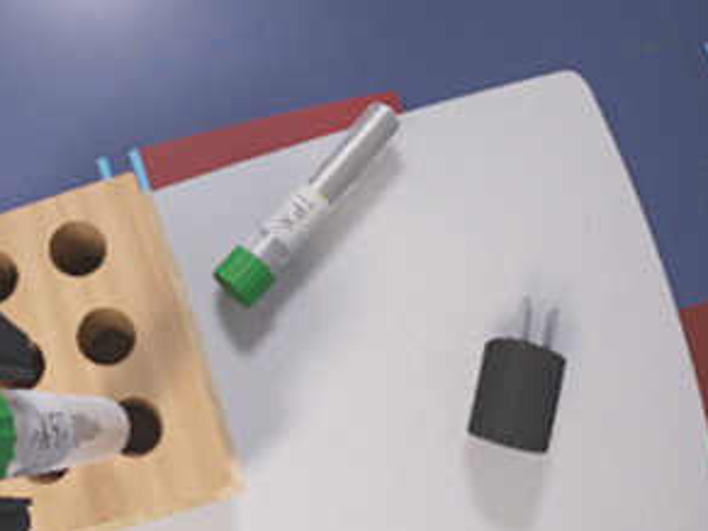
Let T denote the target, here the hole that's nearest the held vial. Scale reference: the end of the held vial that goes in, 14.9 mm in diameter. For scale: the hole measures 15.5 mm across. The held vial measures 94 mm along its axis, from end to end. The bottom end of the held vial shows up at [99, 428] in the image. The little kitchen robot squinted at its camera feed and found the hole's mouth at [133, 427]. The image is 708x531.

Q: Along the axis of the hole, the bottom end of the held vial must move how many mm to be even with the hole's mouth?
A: Can't tell exactly from nearly end-on: about 0 to 20 mm. A look from the side would help.
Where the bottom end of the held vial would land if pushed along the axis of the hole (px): [101, 429]
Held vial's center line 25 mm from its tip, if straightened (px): [92, 427]
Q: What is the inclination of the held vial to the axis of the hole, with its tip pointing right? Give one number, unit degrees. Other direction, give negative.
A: 11
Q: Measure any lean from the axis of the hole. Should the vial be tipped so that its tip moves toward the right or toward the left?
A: Its tip should move toward the left.
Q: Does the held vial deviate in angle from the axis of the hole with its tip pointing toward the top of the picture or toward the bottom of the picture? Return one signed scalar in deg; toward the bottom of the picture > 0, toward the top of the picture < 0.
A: -1
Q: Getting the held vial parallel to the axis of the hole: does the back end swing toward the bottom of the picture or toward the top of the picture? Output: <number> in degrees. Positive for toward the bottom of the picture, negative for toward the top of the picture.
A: -1
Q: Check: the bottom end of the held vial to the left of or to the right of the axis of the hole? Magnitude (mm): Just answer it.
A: 8.1 mm left
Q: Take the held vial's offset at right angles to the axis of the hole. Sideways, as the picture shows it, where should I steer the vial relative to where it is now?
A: Further right
